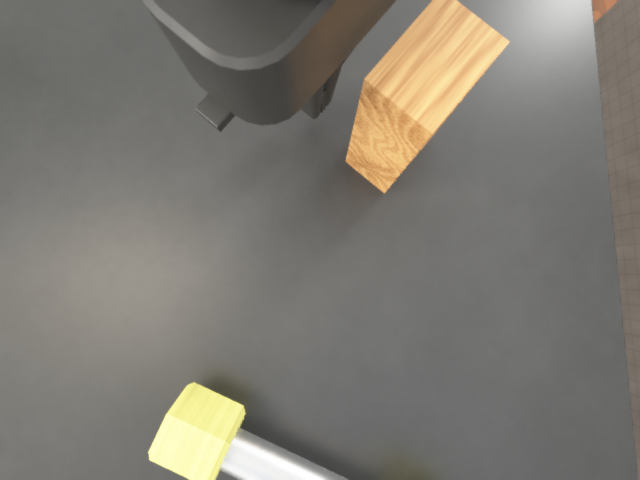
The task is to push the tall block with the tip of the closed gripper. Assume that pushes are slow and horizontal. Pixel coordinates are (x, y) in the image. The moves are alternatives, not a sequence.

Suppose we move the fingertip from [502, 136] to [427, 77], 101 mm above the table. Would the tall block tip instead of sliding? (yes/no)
yes

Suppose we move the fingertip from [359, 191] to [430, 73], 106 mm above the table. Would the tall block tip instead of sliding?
Yes.
